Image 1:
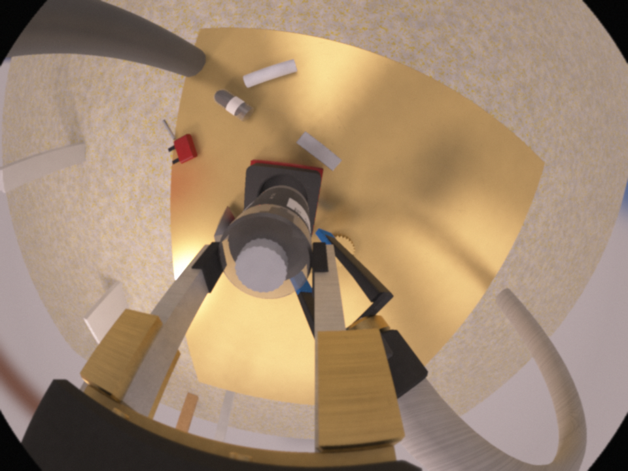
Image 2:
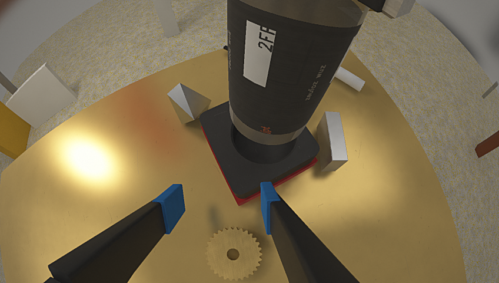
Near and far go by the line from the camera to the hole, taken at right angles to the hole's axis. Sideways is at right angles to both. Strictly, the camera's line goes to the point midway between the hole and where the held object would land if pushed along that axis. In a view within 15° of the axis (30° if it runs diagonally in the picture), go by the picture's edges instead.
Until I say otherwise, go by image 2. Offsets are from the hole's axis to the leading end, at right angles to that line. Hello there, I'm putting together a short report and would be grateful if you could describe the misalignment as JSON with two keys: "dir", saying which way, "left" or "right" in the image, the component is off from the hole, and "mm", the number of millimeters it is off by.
{"dir": "right", "mm": 1.7}
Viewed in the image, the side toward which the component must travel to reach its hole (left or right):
Left
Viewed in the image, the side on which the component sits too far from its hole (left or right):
Right
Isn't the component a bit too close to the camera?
Yes
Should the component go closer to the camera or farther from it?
Farther
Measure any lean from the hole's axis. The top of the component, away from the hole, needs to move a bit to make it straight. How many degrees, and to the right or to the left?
5.3° to the left
